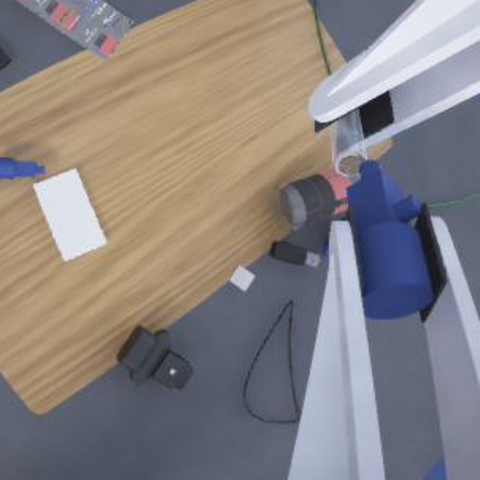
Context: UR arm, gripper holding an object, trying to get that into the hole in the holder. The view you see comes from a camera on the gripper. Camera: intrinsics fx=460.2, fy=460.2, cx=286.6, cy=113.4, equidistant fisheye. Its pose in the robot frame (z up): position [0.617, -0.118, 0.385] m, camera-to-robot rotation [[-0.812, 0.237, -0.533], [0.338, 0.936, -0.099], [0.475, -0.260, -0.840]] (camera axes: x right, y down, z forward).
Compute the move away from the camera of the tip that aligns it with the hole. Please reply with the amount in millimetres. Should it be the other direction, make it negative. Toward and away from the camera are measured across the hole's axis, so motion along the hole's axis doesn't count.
0
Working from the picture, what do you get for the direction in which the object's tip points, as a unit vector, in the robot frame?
[-0.55, -0.67, -0.50]
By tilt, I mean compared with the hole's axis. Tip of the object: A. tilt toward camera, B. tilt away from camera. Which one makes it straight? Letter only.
B
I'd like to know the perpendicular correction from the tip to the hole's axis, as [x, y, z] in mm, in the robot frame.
[3.9, -0.8, -3.4]
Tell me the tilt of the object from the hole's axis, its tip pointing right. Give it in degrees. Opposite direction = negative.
-1
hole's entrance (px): (350, 165)
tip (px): (369, 167)
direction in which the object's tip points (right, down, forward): [-0.02, -0.62, 0.78]
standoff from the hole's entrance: 3 mm
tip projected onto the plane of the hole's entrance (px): (368, 161)
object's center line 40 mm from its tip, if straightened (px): (390, 290)
